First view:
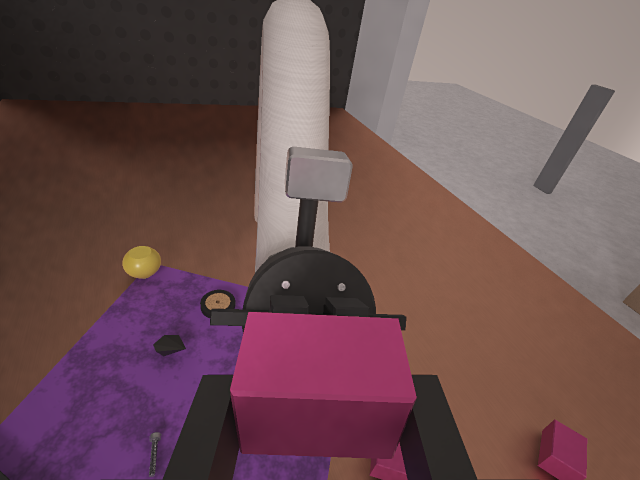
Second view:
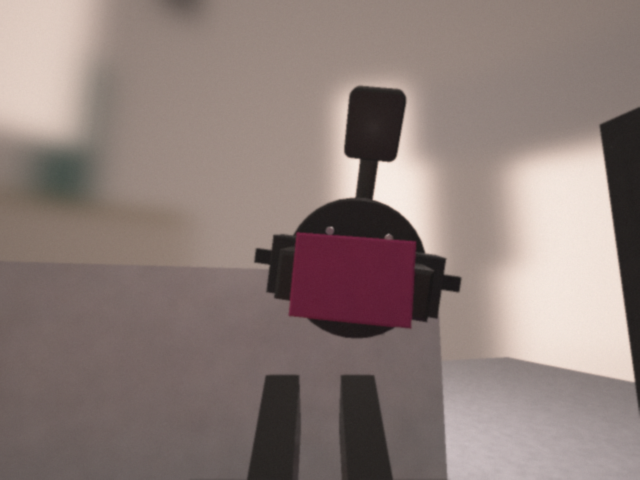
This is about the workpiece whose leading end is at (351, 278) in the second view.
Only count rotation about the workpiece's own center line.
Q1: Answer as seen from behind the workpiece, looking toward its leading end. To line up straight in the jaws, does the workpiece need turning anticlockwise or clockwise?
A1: Anticlockwise
